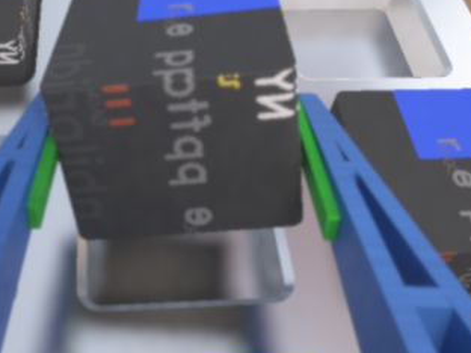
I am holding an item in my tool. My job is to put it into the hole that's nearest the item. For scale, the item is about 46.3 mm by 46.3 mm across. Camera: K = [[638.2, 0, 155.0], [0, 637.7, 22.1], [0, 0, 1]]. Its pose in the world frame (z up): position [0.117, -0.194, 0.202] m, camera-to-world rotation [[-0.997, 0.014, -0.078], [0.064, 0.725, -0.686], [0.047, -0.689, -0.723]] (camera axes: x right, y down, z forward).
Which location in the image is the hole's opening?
x=179, y=203
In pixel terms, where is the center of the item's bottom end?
x=188, y=158
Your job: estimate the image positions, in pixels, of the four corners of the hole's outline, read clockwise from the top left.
x=87, y=128, x=254, y=124, x=289, y=293, x=85, y=303
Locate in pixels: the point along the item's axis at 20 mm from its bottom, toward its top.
x=178, y=87
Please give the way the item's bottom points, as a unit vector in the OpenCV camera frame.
[0.14, 0.88, 0.46]
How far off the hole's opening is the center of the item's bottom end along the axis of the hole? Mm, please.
24.2 mm
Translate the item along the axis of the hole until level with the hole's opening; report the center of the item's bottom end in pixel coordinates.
x=181, y=208
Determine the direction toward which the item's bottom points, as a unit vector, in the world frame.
[-0.16, 0.33, -0.93]
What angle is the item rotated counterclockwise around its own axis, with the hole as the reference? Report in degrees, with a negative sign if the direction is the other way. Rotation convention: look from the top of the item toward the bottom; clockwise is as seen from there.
-5
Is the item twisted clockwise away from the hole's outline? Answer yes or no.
Yes
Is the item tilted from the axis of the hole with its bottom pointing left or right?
right
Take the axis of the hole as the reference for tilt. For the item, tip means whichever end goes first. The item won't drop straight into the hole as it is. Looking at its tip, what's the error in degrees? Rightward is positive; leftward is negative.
+14°
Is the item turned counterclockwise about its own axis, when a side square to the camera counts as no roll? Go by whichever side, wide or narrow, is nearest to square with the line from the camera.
no
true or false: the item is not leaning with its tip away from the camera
true
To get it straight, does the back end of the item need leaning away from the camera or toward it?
Toward the camera
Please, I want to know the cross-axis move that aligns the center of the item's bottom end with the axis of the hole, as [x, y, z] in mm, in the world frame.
[0.3, -1.3, 0.0]
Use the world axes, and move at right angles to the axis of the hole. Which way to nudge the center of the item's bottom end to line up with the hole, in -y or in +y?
-y
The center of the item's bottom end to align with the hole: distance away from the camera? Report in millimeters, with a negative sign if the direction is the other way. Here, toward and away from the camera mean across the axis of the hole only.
1.1
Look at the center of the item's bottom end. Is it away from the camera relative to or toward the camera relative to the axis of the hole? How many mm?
1.1 mm toward
